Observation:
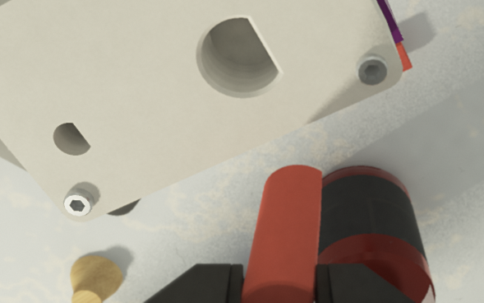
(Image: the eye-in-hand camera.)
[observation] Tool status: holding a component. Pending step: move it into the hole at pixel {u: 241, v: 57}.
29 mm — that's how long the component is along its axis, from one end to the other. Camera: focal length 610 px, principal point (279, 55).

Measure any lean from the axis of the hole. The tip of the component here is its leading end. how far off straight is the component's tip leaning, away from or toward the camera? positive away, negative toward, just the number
-3.5°
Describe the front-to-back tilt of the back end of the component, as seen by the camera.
Leaning away from the camera
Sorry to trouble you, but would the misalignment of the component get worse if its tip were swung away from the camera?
No
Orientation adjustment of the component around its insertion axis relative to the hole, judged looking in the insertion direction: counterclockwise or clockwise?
counterclockwise
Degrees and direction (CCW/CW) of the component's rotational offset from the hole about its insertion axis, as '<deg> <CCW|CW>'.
28.1 CW
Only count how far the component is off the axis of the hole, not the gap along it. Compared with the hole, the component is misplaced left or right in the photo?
Right
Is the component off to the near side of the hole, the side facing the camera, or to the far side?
far
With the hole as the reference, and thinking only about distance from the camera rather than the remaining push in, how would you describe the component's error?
Further from the camera than the target
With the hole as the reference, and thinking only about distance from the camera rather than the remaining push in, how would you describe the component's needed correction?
Closer to the camera
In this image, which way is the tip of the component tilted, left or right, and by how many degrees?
Right, 4.8 degrees
